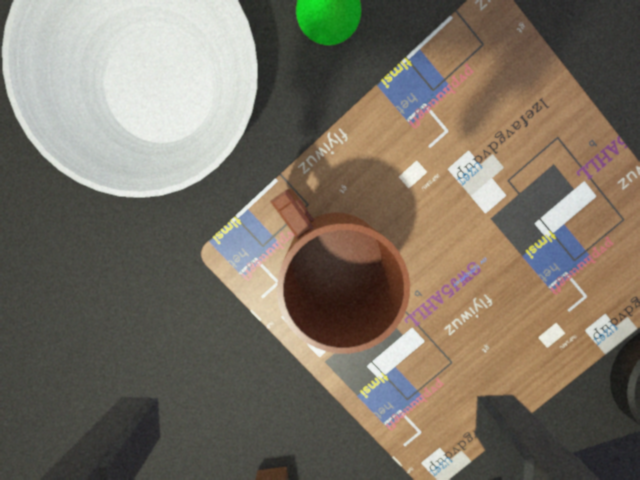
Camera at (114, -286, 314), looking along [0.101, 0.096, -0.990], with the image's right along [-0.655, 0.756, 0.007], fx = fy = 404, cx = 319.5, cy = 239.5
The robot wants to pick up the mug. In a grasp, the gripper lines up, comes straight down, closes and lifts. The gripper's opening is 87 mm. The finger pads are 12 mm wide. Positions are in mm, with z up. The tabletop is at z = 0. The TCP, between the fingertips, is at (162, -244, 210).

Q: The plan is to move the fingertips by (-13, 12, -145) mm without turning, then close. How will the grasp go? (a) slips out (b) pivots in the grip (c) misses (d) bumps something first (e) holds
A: e
